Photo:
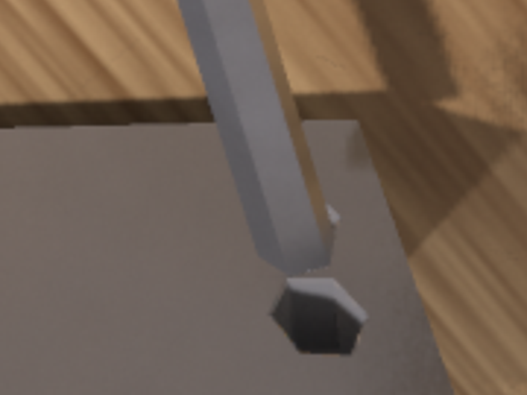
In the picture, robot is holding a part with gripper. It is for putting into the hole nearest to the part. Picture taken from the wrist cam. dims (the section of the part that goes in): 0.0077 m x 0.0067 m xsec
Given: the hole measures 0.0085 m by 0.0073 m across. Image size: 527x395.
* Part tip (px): (297, 250)
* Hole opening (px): (317, 314)
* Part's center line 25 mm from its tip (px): (226, 20)
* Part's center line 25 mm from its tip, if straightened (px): (272, 35)
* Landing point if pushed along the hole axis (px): (302, 291)
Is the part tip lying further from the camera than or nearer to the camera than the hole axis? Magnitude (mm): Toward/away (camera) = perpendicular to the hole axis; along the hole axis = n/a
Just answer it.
Further, 2 mm
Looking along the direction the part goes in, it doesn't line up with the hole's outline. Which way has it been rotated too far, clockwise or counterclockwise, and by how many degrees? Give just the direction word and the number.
counterclockwise 12
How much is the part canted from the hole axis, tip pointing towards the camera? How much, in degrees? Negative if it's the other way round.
7
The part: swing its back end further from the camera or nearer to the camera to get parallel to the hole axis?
Nearer
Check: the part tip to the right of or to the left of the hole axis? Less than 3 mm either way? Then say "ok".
ok
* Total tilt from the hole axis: 11°
